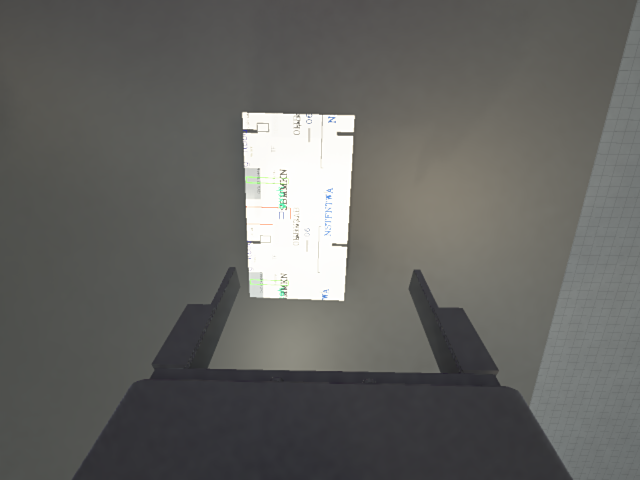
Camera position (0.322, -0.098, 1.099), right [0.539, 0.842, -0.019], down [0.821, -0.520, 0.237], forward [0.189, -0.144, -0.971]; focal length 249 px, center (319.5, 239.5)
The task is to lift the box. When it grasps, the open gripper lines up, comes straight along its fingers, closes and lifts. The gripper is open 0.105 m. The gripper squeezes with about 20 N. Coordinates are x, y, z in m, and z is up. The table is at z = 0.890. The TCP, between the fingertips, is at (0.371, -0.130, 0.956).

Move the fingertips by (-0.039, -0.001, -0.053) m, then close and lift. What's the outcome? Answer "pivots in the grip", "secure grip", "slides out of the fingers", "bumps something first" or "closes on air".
secure grip

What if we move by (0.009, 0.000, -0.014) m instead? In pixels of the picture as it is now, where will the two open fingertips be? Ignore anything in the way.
(253, 279) and (409, 281)

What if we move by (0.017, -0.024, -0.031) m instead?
(240, 294) and (378, 296)

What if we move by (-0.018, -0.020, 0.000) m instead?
(194, 269) and (367, 271)

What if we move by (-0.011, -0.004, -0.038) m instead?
(242, 248) and (381, 249)
